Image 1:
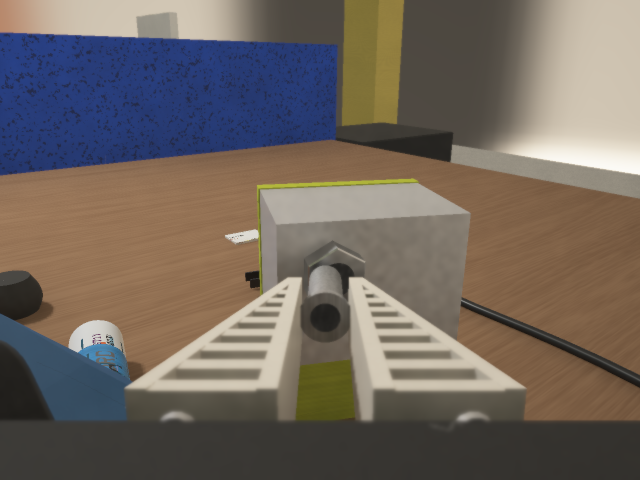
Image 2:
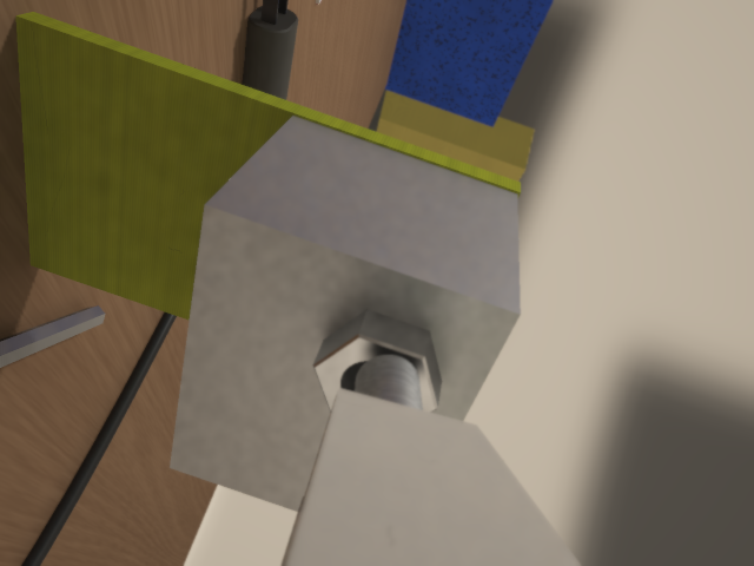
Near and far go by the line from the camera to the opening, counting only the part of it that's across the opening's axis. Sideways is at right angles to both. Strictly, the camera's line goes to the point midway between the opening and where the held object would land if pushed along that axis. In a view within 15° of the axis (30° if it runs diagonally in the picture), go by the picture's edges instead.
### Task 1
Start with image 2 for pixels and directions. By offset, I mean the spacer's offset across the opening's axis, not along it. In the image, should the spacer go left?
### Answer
Yes
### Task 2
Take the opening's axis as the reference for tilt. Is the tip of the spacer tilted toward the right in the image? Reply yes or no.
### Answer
no
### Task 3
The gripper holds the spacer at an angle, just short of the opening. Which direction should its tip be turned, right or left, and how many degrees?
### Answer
Right, 8 degrees
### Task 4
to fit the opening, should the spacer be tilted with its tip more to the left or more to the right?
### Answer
right
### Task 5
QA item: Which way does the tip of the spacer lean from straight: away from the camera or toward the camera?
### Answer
The tip leans 13° away from the camera.
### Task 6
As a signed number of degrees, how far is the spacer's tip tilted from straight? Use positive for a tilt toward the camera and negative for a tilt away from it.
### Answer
-13°
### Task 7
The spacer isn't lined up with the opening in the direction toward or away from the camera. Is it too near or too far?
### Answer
Too near
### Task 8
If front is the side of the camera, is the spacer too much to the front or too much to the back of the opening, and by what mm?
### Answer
Too much to the front, 4 mm.
